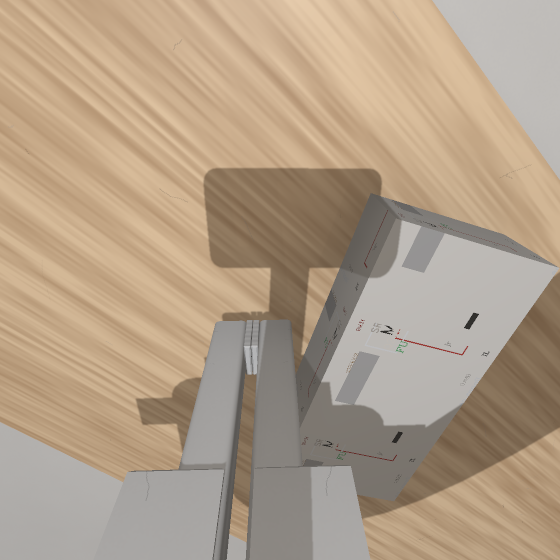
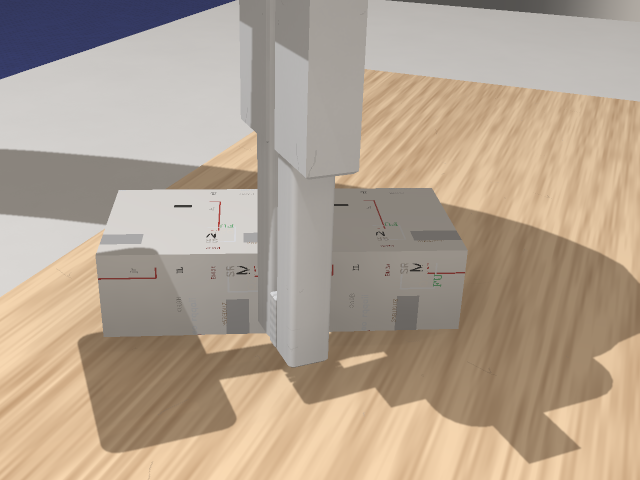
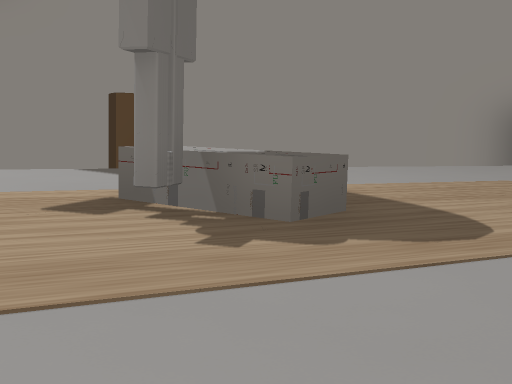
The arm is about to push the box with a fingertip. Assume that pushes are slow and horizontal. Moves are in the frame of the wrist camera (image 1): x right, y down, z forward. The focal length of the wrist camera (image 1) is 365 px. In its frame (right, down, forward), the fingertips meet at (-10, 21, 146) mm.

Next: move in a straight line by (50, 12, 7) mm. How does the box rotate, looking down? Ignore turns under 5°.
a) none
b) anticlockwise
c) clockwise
a
